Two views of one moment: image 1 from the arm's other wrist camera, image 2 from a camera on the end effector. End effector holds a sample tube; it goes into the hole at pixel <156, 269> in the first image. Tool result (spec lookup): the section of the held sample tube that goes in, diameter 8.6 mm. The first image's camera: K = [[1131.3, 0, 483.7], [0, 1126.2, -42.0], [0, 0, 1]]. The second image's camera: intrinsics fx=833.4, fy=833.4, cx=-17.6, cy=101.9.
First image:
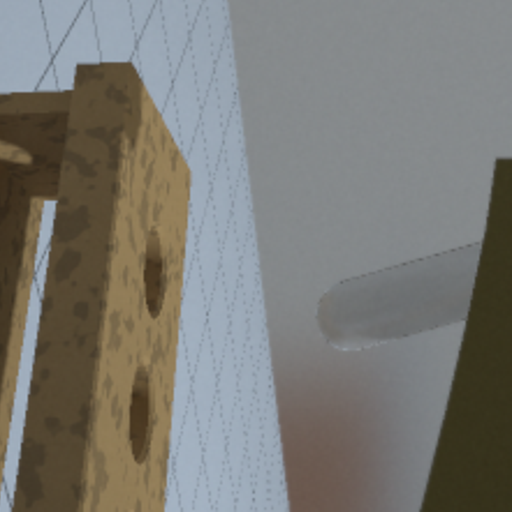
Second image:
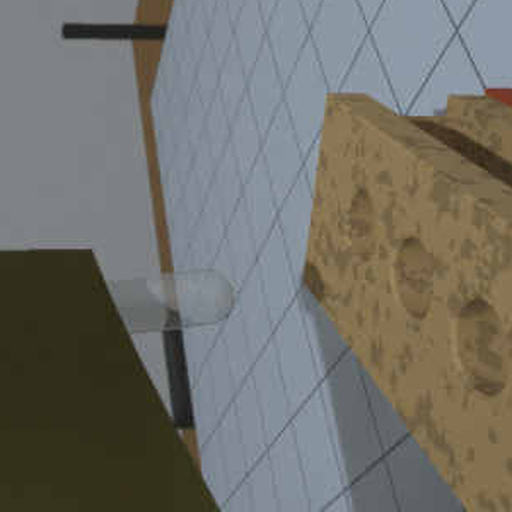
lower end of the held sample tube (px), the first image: (319, 323)
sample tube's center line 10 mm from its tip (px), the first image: (394, 302)
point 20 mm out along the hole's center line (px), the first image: (306, 261)
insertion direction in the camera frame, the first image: [-1.00, 0.04, -0.05]
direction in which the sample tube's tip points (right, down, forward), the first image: [-0.95, 0.29, 0.09]
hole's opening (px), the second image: (359, 225)
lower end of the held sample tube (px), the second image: (234, 293)
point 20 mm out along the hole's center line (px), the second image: (238, 223)
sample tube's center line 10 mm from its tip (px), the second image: (170, 301)
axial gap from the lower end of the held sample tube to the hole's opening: 22.7 mm
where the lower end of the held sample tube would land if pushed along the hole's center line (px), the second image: (379, 295)
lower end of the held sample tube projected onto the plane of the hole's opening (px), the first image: (135, 333)

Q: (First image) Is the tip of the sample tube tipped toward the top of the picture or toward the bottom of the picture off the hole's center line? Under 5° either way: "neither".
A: down

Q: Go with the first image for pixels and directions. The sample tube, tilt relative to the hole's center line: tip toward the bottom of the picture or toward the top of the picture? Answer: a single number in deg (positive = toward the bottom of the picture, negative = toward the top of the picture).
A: +12

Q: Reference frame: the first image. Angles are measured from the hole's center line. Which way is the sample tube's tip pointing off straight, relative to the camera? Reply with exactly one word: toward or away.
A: away

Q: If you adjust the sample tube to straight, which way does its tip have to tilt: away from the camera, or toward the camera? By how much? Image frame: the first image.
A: Toward the camera, 12 degrees

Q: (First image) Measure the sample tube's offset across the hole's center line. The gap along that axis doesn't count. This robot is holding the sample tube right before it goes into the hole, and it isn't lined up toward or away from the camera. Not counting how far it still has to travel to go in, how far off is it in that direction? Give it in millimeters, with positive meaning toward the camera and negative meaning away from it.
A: +9.8 mm

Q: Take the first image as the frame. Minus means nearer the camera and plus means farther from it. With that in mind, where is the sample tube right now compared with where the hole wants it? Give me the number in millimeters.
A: -9.8 mm

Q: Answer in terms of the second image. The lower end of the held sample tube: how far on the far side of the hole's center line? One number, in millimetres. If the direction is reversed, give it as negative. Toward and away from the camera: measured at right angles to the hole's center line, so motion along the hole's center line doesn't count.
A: -5.8

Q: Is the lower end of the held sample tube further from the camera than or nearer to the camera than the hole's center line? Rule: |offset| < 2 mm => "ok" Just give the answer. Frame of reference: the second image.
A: nearer
